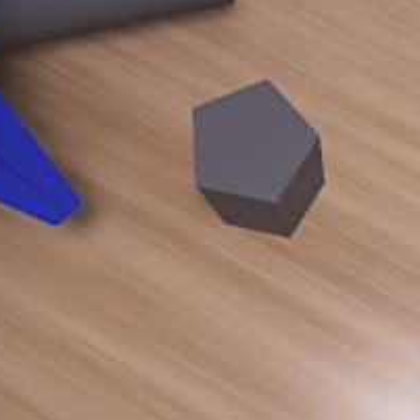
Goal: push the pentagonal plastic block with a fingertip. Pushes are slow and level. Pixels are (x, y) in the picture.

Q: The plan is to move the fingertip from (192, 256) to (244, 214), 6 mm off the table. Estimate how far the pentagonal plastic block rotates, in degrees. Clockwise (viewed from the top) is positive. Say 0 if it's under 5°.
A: 0
